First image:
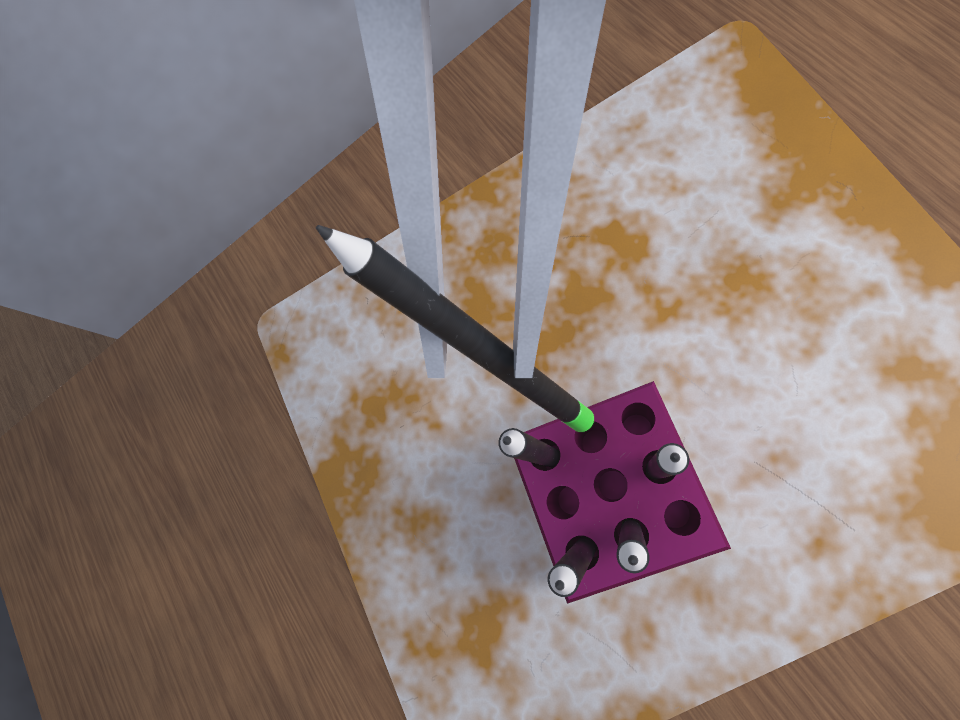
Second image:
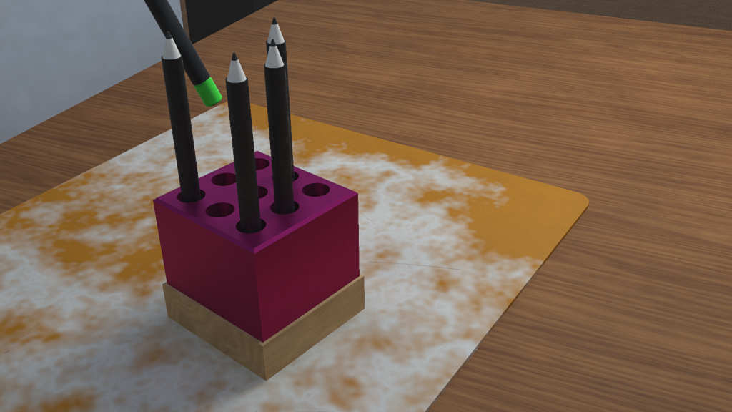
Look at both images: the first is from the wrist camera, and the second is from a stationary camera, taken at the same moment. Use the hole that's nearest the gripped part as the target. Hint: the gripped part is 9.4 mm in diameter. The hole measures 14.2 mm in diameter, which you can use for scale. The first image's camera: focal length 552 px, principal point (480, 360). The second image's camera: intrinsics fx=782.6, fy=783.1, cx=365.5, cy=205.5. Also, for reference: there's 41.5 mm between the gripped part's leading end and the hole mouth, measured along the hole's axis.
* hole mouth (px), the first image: (590, 436)
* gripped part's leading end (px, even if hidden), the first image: (583, 420)
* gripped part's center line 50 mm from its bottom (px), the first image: (514, 370)
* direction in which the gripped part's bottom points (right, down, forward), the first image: [0.56, 0.39, 0.74]
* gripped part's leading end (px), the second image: (214, 103)
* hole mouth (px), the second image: (224, 179)
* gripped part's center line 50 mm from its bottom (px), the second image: (161, 10)
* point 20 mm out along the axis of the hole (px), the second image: (220, 144)
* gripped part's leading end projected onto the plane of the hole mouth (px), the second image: (223, 177)
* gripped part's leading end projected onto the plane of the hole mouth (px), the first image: (590, 431)
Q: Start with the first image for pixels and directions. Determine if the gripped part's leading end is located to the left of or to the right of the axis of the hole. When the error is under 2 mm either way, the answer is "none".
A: none
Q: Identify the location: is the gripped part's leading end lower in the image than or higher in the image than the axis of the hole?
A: higher
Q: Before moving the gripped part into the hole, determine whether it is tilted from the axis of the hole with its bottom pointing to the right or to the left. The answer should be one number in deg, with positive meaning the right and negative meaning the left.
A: 20
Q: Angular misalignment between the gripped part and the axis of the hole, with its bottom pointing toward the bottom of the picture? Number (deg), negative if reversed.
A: 12
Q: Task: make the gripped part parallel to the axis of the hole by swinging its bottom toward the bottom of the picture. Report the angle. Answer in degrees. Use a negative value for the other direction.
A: -12
